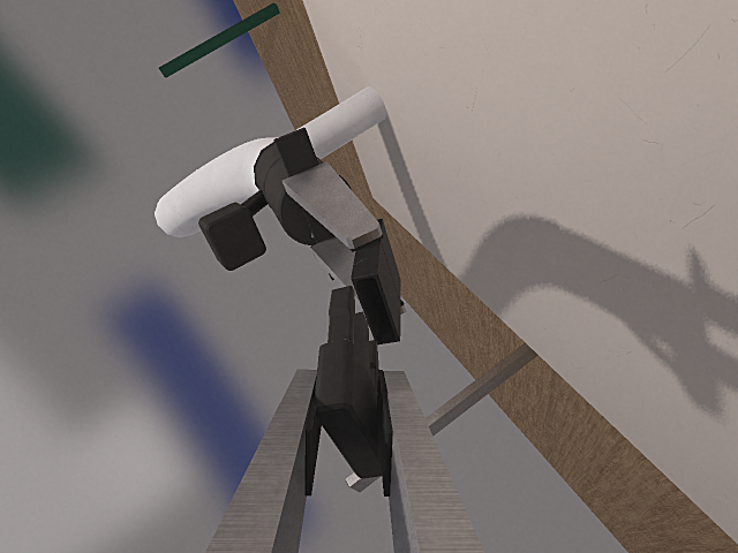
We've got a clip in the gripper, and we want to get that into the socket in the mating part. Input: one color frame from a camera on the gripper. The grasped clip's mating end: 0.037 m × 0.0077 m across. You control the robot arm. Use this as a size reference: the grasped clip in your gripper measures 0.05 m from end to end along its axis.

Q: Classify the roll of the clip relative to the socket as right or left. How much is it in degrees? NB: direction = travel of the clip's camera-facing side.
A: 0°
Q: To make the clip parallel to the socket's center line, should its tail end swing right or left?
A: left
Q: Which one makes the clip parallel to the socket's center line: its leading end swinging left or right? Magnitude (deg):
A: 5° right
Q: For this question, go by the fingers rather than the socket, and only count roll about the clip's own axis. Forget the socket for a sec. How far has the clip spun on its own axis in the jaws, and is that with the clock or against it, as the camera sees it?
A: 19 degrees against the clock
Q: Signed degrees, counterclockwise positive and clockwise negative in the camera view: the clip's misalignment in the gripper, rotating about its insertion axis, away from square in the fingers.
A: 19°
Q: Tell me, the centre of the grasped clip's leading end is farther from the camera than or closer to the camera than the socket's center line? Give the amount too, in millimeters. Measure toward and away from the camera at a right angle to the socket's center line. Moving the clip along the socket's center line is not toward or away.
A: 21 mm closer
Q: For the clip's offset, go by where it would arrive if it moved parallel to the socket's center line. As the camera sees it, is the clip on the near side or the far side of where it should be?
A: the near side
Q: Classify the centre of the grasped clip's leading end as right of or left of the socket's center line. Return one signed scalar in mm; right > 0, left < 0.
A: -8
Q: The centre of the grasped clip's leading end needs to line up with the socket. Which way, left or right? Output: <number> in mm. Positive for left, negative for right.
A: -8
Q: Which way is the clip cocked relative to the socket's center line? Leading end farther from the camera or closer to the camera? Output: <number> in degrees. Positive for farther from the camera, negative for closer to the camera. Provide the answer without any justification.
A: -4
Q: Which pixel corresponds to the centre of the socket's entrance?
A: (376, 312)
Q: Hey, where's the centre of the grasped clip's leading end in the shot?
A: (355, 319)
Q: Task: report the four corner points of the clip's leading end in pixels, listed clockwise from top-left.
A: (331, 290), (351, 285), (377, 345), (359, 349)
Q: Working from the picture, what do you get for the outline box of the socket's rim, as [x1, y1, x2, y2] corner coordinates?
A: [355, 277, 396, 343]
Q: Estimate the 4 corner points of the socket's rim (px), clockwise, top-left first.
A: (355, 280), (375, 277), (396, 340), (378, 343)
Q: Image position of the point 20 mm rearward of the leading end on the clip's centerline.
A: (355, 362)
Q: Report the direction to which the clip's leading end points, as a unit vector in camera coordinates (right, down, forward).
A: [-0.01, -0.64, 0.77]
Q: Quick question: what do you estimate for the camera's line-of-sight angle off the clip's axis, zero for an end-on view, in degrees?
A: 46
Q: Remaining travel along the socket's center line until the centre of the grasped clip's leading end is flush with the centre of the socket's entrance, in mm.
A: 30 mm
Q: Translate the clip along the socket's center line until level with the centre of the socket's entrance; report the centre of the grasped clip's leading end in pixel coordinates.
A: (362, 273)
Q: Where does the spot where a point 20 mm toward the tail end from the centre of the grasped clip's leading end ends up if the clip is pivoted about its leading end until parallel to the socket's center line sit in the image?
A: (350, 359)
